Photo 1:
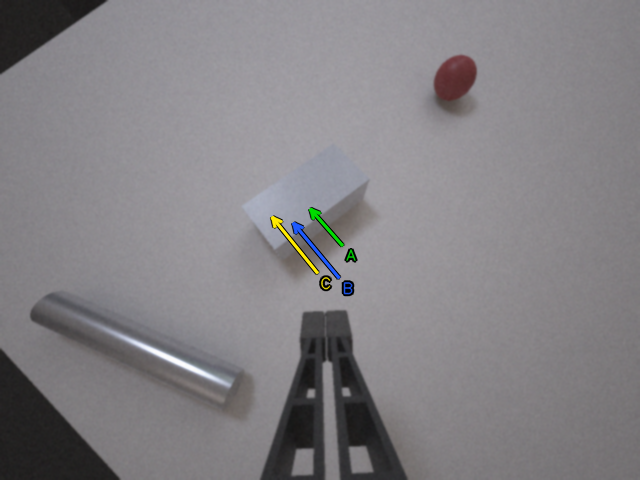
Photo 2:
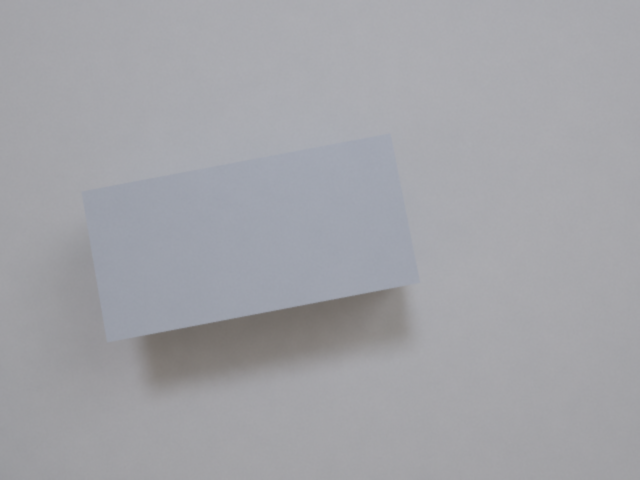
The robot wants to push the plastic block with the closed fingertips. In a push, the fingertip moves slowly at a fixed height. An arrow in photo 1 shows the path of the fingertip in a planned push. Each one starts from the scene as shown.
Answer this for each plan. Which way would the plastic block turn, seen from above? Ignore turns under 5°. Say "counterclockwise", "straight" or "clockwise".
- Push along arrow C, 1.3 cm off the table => clockwise
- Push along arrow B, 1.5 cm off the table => clockwise
